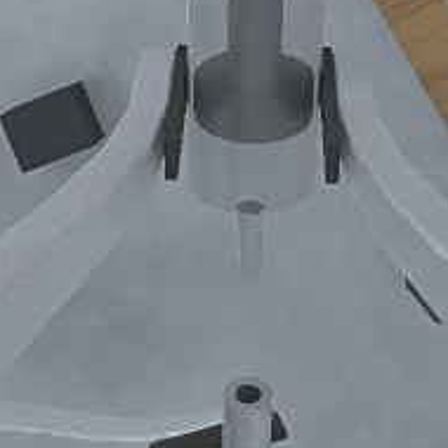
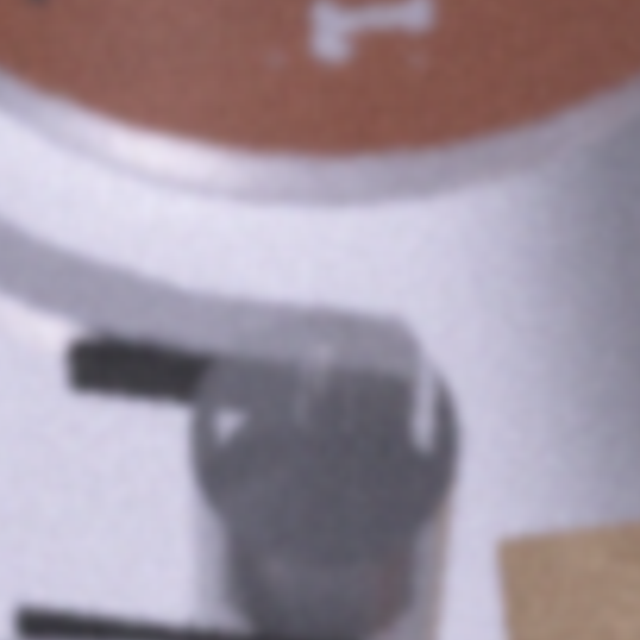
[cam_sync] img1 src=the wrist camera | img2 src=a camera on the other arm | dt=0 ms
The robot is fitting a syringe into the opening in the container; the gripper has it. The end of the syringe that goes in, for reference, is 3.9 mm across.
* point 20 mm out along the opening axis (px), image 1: (250, 297)
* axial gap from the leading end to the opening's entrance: 23.8 mm
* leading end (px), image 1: (250, 270)
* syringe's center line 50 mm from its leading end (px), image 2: (317, 613)
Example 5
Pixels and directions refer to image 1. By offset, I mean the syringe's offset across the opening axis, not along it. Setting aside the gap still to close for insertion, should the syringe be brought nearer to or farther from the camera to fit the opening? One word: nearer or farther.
nearer
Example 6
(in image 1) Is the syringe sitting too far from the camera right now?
Yes
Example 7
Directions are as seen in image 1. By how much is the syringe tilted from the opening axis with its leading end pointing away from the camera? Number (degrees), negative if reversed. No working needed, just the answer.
0
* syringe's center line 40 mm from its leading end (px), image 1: (254, 45)
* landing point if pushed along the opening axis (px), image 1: (247, 386)
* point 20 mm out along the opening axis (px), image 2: (302, 292)
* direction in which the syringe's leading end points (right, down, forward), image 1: [-0.02, 0.90, 0.43]
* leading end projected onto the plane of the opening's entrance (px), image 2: (336, 147)
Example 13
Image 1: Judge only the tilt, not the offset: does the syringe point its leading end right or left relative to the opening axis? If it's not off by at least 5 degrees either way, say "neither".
neither
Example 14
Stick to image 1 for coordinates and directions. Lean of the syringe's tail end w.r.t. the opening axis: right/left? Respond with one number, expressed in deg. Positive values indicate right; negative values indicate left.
0
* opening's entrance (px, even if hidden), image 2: (306, 142)
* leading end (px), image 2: (329, 324)
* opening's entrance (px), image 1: (248, 394)
